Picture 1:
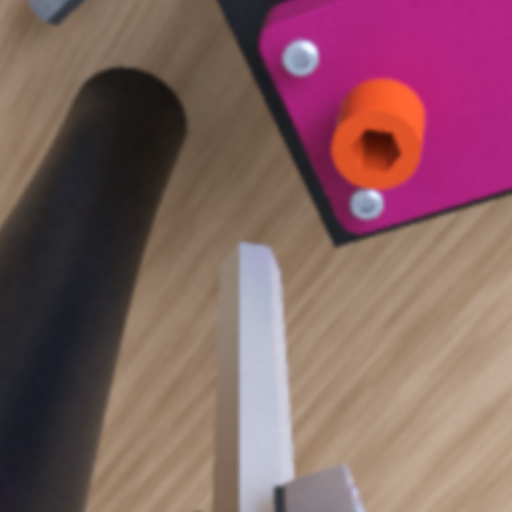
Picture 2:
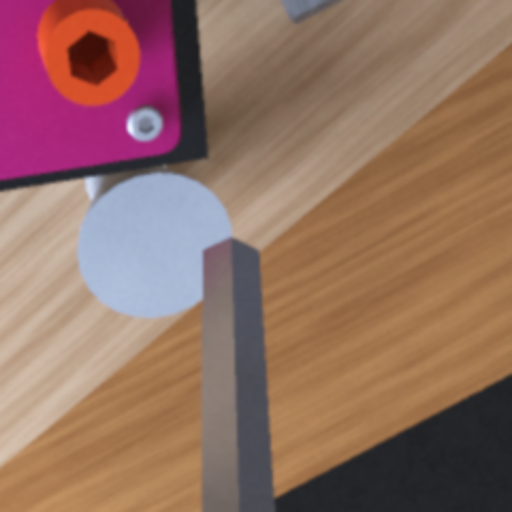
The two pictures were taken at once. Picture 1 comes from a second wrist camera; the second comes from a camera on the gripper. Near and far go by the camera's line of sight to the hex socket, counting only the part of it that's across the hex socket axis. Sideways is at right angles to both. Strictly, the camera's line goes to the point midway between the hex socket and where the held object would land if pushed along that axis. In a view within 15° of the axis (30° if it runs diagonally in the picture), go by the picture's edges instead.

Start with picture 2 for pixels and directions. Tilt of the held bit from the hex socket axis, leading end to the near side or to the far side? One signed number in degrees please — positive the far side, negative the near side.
-2

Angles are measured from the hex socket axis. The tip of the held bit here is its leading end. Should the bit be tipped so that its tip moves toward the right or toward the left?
Its tip should move toward the left.

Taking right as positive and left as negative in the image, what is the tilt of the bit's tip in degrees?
15°

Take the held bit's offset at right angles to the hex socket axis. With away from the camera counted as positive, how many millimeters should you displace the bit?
-12.6 mm

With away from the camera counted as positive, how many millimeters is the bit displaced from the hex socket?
12.6 mm

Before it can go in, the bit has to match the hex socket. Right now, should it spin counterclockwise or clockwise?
counterclockwise

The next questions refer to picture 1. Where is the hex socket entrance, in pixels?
(376, 150)

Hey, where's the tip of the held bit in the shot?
(250, 267)

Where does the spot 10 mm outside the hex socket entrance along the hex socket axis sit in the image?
(370, 187)

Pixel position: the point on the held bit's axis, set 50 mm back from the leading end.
(254, 486)

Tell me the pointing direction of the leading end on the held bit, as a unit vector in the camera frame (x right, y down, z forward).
[-0.01, -0.48, 0.88]

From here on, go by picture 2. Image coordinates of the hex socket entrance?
(93, 58)

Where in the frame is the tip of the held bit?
(230, 261)

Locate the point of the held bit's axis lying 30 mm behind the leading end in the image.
(235, 455)

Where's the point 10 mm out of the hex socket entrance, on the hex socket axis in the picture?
(104, 83)

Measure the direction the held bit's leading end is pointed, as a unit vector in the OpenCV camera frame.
[0.00, -0.70, 0.71]

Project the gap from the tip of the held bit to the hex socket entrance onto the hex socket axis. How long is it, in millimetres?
41.0 mm

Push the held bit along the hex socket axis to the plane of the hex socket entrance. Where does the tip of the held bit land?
(160, 127)

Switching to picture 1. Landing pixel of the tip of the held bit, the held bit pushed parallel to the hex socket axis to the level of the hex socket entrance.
(294, 103)

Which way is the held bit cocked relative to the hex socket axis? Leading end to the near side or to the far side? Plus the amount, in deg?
far side, 13 degrees

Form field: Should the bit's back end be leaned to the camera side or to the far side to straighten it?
The back end should be leaned 13° to the far side.
